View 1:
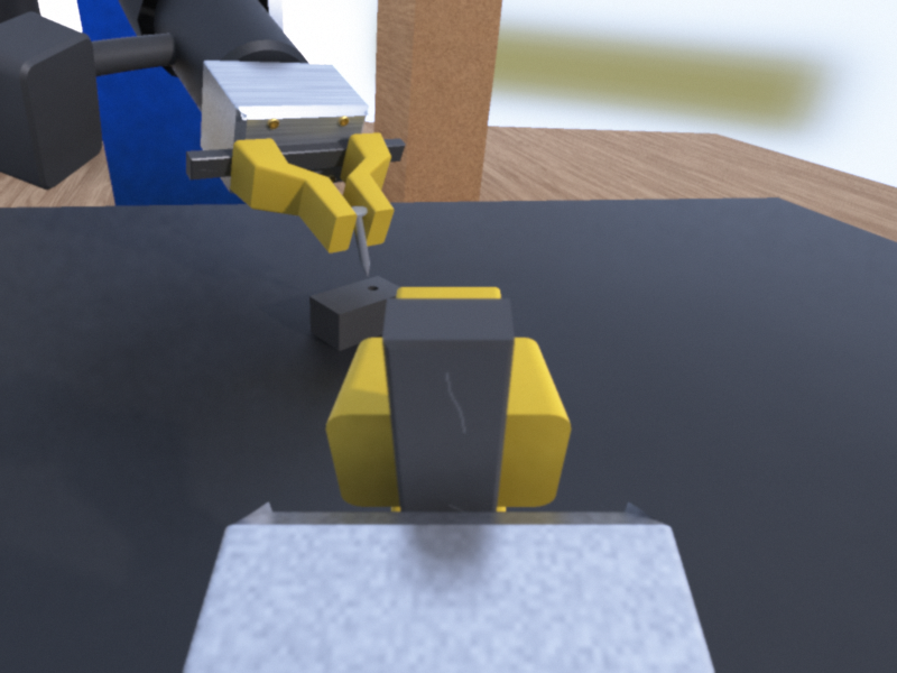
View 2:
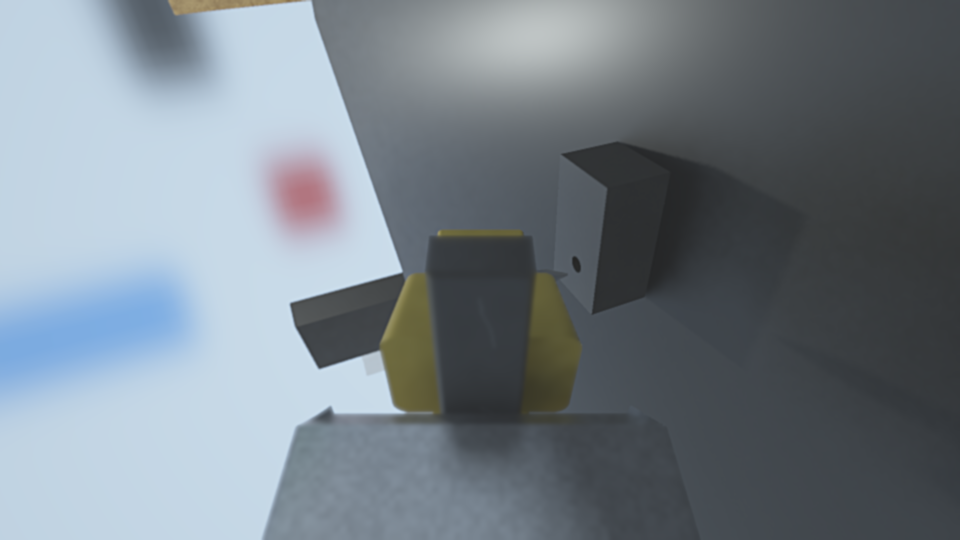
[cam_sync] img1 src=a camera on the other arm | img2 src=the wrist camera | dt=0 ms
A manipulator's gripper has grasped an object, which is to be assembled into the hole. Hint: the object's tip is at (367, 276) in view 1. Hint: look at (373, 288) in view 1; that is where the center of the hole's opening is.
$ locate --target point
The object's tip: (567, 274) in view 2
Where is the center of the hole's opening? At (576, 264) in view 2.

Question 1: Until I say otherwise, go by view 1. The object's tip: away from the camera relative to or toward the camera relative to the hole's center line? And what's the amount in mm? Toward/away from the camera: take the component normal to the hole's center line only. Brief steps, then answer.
View 1: tip at (367, 276), hole at (373, 288)
View 2: tip at (567, 274), hole at (576, 264)
Let g be the gap along the axis, d the offset away from view 1's camera, and s the offset to the right in view 1
s ≈ -2.6 mm
In view 1 it looks 5.3 mm out along the axis: 0.91 g + 0.42 d = 5.3
In view 2 it looks 1.8 mm across the axis (down is positive): 0.99 d + 0.15 s = 1.8
Solving: g = 4.8 mm, d = 2.2 mm
So: away, 2.2 mm

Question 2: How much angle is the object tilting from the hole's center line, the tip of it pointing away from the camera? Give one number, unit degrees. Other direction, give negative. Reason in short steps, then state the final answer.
If it were straight, the object would be seen about 66° from end-on
It's seen about 60° from end-on
Its rear end leans 66 - 60 = 6° toward the camera, so its tip points away from the camera
So: +6

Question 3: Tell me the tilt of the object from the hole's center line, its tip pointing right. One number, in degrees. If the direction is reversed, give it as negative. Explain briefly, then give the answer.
Tip at (367, 276)
30 mm back along its center line: (356, 214)
If it were straight, that would be at (369, 211)
The difference has a component of 12.7 px left
At about 2.39 px/mm, that's 12.7 / 2.39 = 5.3 mm
Its rear end leans asin(5.3 / 30) = 10° that way, so its tip points right
So: +10
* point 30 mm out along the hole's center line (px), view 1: (375, 224)
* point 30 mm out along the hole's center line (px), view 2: (474, 294)
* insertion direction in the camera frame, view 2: [0.92, -0.26, 0.28]
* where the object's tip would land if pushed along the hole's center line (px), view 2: (583, 269)
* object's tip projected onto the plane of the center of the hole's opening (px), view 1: (367, 285)

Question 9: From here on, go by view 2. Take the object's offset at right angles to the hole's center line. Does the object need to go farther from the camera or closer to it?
Farther from the camera, by 2.9 mm.

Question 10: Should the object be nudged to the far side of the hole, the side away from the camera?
Yes
